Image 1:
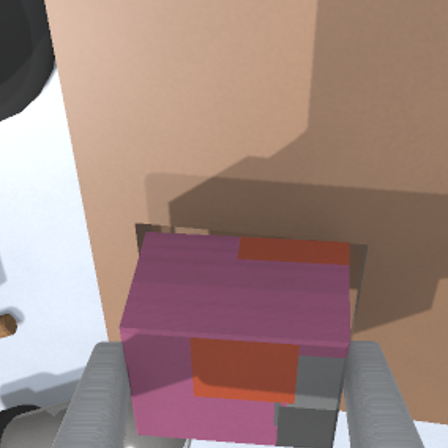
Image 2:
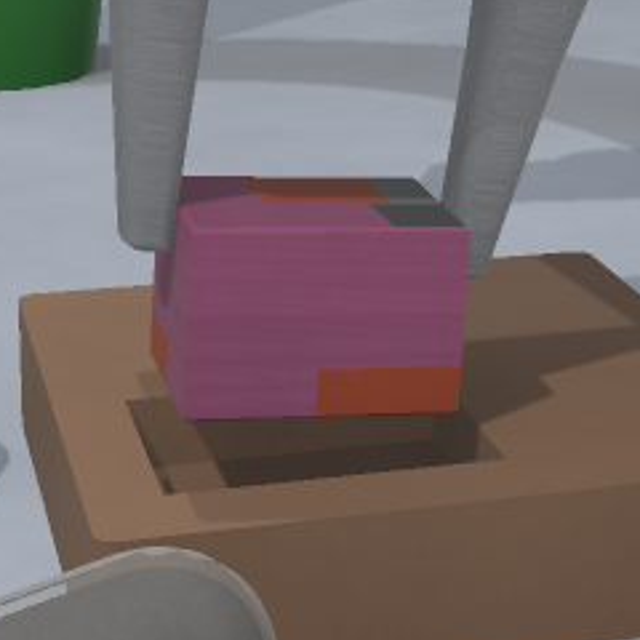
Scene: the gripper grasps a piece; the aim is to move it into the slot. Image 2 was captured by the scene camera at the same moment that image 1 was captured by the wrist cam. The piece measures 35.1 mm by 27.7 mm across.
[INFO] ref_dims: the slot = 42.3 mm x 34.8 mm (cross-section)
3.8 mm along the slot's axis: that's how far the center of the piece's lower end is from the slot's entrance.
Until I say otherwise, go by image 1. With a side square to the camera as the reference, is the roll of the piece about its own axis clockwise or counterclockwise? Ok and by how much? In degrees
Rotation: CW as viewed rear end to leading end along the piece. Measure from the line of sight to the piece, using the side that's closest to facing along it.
5° counterclockwise
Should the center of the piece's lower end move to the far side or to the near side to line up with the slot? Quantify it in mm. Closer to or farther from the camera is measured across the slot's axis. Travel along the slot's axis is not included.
6.3 mm to the far side
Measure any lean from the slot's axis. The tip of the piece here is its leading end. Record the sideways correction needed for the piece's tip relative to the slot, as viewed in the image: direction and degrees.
Right, 4°
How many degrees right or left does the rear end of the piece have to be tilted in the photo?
4° left.
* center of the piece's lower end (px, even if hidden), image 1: (245, 293)
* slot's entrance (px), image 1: (247, 303)
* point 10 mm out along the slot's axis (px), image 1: (239, 340)
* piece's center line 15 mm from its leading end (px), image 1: (238, 352)
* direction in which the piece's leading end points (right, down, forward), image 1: [0.12, -0.74, 0.67]
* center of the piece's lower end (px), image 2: (299, 384)
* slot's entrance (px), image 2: (308, 428)
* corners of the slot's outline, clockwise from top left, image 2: (124, 400), (433, 371), (505, 459), (163, 495)
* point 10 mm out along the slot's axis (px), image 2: (308, 353)
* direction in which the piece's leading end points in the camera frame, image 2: [-0.08, 0.98, 0.16]
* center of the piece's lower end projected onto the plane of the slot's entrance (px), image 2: (300, 412)
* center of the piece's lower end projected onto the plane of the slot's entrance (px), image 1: (248, 280)
